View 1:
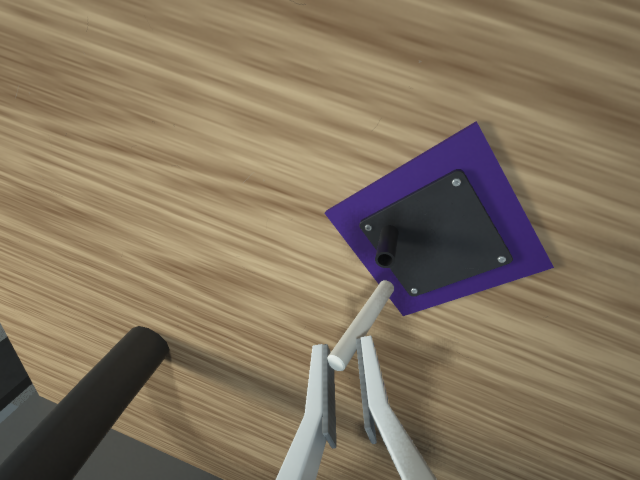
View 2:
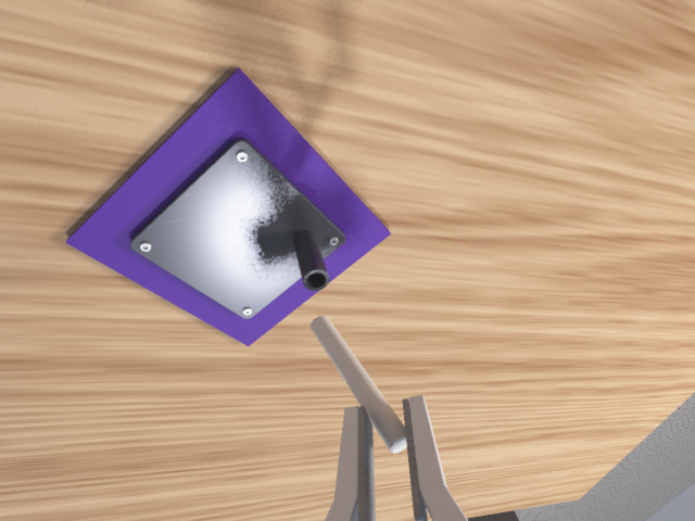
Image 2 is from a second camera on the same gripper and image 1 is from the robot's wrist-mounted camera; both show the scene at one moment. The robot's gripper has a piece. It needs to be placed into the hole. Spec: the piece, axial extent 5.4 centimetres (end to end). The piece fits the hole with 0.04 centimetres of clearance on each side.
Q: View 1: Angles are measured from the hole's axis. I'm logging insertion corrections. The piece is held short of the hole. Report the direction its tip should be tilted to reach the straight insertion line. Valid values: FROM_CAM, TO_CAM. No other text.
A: TO_CAM

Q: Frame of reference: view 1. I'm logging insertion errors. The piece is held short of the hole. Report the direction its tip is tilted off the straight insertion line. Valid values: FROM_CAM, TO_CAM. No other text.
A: FROM_CAM

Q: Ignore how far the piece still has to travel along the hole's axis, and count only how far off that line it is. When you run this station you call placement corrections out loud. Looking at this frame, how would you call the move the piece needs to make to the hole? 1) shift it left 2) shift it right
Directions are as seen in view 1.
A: 1

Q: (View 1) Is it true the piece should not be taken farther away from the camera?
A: No

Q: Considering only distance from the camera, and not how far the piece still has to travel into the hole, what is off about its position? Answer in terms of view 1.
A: It is too close to the camera

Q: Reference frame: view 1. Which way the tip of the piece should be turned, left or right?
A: It should be turned to the left.

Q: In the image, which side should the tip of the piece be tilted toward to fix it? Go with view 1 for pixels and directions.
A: Left
